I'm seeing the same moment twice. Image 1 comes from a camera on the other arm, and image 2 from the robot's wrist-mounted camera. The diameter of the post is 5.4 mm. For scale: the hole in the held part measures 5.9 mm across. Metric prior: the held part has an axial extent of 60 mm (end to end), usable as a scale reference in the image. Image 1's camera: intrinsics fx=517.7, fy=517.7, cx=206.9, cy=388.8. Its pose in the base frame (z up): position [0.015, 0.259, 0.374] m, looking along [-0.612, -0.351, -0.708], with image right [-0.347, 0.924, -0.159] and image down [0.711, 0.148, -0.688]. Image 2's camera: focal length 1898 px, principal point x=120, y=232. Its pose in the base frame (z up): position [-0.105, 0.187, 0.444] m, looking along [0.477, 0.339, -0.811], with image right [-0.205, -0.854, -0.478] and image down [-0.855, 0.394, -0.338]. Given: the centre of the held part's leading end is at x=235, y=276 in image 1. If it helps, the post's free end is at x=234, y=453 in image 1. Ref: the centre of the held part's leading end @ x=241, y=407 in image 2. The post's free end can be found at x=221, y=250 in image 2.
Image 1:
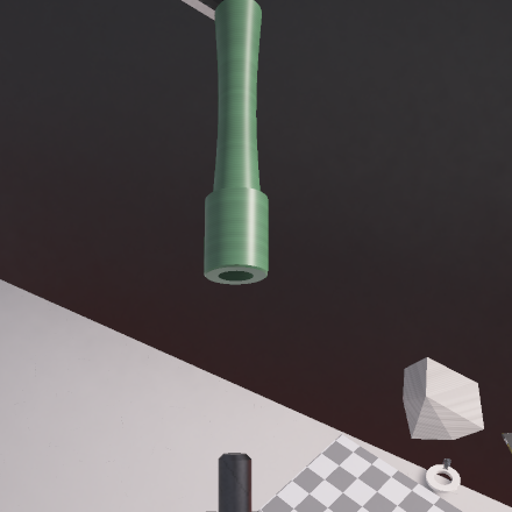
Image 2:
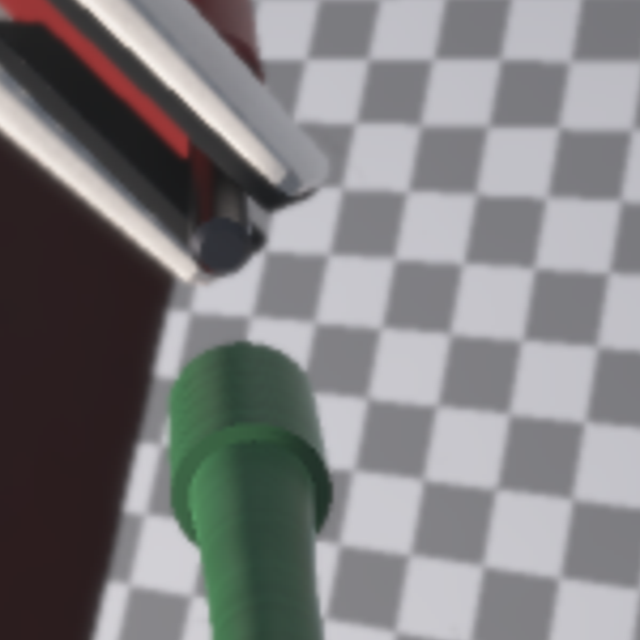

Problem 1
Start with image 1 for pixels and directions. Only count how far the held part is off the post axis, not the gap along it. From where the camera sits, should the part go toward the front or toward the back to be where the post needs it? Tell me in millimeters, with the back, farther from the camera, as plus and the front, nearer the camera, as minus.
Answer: -1.3 mm

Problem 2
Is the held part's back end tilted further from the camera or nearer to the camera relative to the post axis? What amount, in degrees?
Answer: further, 2°

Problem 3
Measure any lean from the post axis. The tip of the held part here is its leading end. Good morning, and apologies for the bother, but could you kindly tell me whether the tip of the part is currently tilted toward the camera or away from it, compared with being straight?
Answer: Toward

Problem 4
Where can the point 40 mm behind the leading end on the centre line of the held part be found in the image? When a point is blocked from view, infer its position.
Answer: x=237, y=47

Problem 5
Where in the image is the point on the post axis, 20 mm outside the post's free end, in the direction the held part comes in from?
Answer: x=234, y=330

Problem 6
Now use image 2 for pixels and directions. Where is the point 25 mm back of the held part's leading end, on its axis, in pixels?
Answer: x=263, y=599

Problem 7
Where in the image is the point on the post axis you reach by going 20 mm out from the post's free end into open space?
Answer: x=227, y=342

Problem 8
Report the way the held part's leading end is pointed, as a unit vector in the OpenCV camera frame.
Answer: [0.01, -0.37, 0.93]

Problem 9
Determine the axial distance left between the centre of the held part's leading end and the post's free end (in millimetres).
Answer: 29.2 mm

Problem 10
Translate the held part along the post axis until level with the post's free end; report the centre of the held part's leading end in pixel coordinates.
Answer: x=230, y=262

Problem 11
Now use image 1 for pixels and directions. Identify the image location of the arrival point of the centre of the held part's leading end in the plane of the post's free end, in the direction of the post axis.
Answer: x=236, y=453
